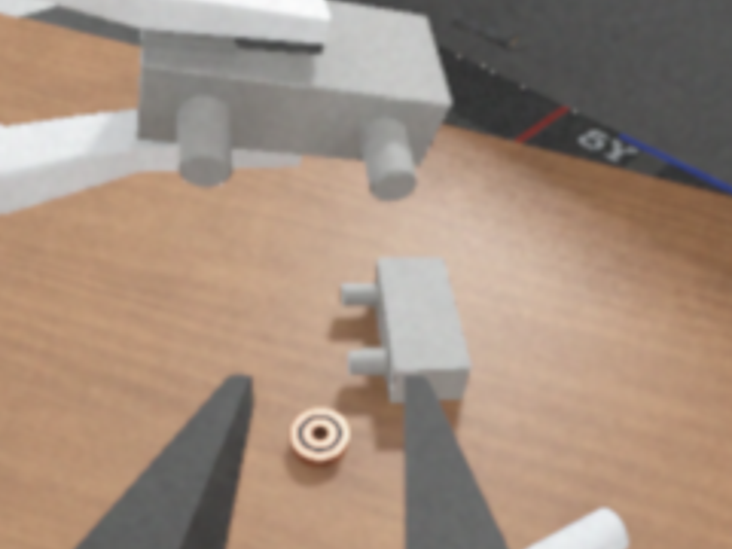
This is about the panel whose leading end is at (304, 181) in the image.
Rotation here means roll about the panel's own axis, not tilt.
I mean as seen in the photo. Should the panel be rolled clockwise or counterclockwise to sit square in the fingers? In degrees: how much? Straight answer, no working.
2 deg counterclockwise
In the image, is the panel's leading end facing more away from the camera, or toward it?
toward
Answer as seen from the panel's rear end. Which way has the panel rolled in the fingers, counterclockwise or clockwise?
counterclockwise
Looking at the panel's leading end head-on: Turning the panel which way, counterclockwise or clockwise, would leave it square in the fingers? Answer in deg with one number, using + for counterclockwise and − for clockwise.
2
